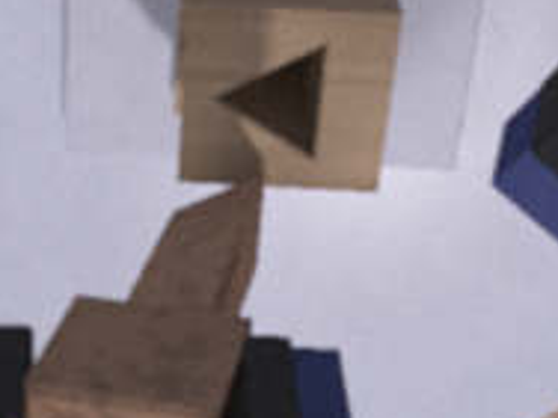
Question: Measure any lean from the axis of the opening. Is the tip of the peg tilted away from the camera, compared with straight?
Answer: Yes
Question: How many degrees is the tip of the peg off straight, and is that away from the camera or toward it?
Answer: 3°, away from the camera
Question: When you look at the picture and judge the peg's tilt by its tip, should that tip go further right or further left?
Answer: The tip should go further left.
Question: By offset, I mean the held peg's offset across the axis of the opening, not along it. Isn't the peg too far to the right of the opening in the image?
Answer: No
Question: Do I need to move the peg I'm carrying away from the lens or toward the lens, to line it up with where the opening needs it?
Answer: I need to move it toward the lens.
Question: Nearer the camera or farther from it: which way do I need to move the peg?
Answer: Nearer the camera.
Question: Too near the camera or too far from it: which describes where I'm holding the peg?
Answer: Too far from it.
